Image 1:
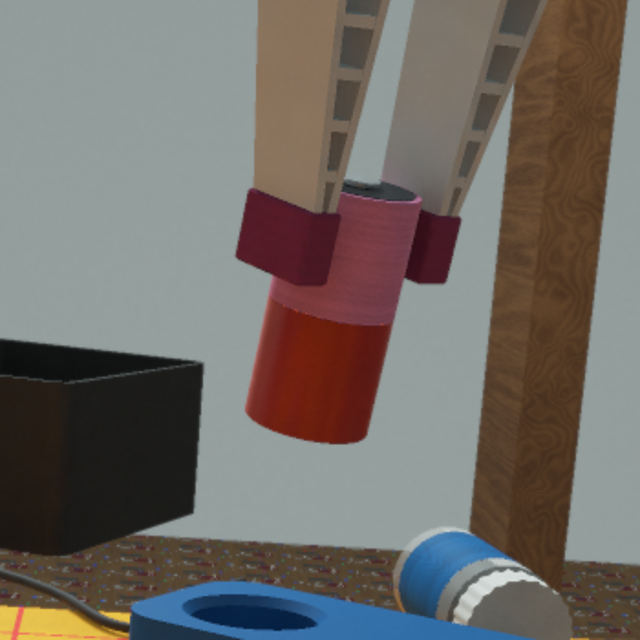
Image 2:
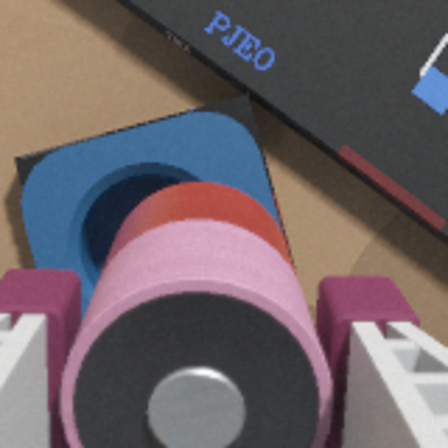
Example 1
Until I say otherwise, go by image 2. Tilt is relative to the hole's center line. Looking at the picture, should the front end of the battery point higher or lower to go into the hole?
lower

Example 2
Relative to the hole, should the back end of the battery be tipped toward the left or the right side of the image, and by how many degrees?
Toward the right side, 2 degrees

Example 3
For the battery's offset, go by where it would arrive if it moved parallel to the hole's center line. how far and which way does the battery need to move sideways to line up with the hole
8 mm left

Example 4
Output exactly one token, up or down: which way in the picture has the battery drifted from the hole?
down

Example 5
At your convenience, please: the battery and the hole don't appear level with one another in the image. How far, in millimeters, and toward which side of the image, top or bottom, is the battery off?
Toward the bottom, 2 mm
